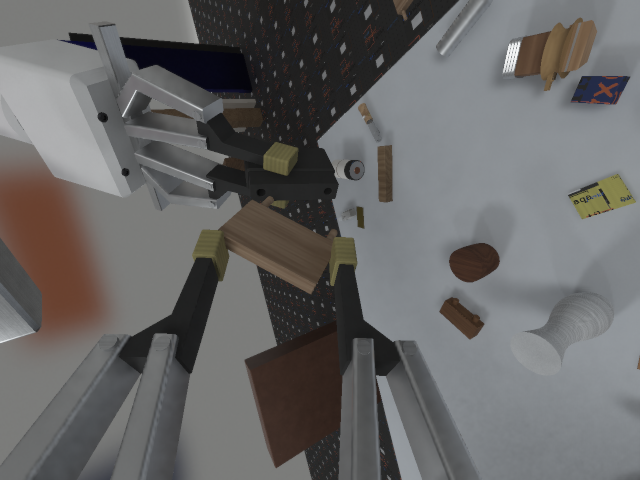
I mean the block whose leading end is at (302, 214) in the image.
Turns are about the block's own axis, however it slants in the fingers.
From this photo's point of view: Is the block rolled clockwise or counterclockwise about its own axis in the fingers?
clockwise
